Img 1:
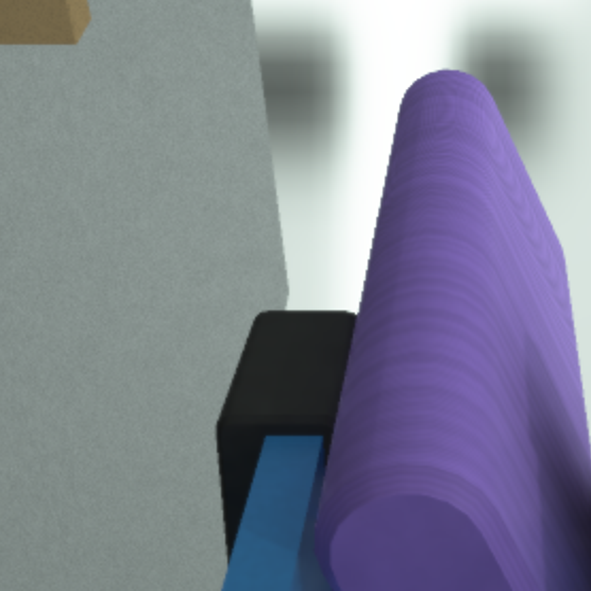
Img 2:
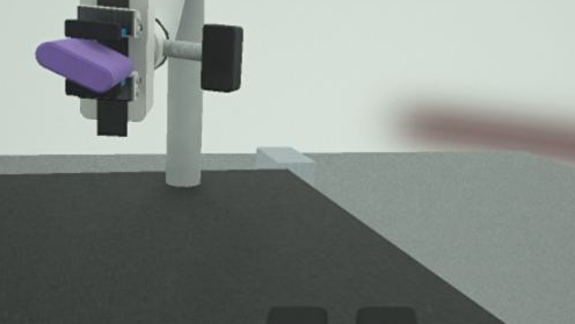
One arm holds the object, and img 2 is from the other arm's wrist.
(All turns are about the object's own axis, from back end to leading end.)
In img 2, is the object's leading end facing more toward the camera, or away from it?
toward
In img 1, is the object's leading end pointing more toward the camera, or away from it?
away
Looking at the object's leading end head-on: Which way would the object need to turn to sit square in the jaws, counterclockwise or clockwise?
counterclockwise
